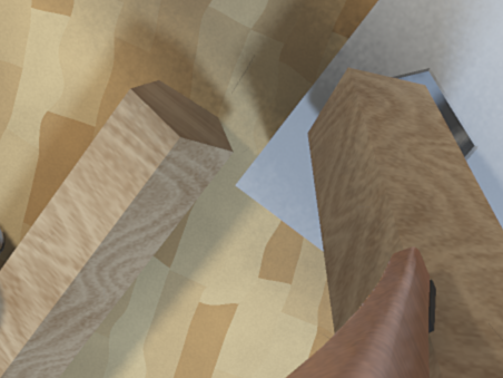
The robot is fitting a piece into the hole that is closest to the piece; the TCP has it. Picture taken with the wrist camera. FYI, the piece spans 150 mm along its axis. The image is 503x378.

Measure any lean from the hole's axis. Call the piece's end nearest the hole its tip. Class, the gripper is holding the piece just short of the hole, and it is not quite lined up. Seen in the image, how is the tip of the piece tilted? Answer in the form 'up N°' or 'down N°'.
up 13°

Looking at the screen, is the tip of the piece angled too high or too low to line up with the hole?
Too high

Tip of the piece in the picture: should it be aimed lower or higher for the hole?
lower

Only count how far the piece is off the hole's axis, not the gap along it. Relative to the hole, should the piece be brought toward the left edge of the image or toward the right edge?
It should be brought toward the right edge.

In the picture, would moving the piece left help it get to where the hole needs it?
No

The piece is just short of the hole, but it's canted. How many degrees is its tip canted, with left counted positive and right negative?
+14°

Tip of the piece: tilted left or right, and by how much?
Left by 14°

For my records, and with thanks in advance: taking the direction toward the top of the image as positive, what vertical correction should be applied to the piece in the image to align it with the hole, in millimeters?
-5.7 mm
